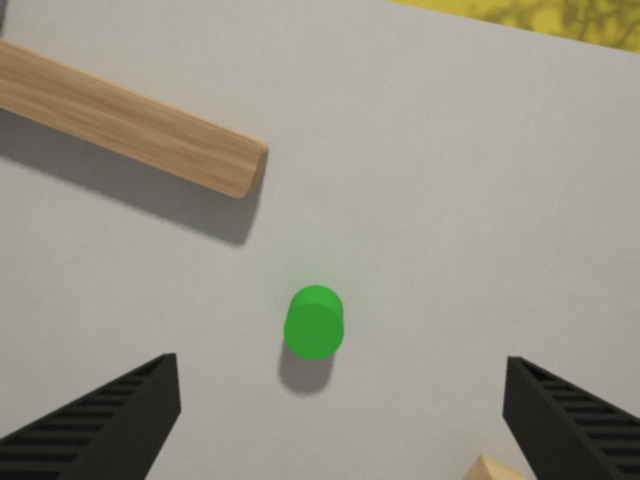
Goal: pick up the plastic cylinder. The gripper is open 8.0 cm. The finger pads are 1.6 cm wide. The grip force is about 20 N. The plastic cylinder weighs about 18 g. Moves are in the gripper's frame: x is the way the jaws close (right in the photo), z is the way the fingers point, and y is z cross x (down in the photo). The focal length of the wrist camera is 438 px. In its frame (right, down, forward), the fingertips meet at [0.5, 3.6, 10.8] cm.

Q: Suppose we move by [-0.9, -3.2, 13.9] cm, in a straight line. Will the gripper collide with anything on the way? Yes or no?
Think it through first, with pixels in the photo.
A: Path of the gripper's tip: [339, 384] to [321, 191]
Height above the table: 13.4 cm to -0.5 cm
After 11.5 cm, a finger hits the hammer at [239, 197].
Answer: Yes
